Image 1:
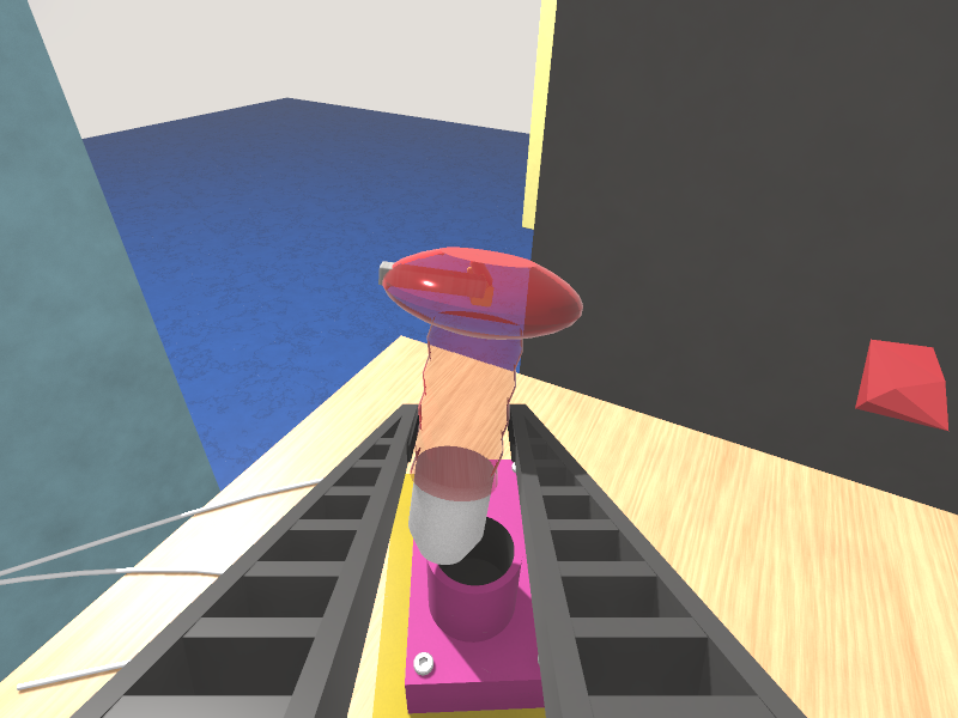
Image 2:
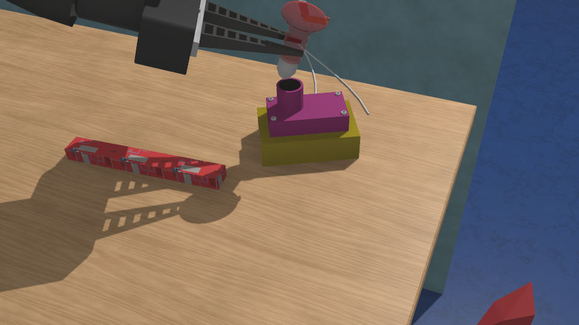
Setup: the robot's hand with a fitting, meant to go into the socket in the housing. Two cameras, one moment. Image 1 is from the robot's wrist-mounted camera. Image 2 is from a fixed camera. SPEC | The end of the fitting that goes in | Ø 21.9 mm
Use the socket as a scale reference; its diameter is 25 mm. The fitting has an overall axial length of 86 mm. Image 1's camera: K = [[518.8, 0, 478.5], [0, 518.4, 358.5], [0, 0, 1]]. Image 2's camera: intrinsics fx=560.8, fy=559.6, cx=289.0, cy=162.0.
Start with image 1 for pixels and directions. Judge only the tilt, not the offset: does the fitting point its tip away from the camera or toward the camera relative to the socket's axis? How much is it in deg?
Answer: 16.8 deg toward

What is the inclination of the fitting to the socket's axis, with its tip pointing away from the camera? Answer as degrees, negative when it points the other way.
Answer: -16.8

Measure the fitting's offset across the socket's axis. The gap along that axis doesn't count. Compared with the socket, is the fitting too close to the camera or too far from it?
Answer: Too close

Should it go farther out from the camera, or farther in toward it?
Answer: Farther out from the camera, 5.2 mm.

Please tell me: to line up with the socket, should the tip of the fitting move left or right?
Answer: Right

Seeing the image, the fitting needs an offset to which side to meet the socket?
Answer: The right

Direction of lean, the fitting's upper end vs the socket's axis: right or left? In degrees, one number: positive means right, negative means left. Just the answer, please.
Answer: 7.0

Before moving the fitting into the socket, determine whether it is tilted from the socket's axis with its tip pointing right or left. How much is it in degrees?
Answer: 7.0 deg left
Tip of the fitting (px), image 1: (442, 547)
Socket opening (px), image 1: (474, 548)
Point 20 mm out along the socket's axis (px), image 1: (476, 506)
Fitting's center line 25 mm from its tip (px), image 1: (454, 474)
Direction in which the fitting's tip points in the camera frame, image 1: [-0.15, 0.93, 0.32]
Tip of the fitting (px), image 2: (284, 74)
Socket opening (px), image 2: (289, 84)
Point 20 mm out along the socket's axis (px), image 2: (289, 69)
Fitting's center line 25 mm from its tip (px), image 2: (290, 57)
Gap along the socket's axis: 7.6 mm
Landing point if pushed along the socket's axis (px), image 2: (284, 80)
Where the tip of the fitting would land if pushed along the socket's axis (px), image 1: (442, 562)

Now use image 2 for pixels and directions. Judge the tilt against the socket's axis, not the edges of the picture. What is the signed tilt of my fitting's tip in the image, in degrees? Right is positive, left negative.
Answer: -17.0°

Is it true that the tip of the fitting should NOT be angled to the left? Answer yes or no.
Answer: yes
